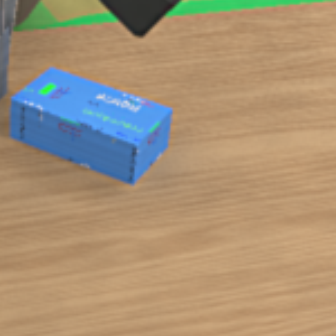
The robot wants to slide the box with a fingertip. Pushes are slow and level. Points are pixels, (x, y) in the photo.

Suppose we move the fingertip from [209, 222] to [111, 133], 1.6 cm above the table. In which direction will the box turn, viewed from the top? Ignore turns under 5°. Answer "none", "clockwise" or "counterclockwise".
none
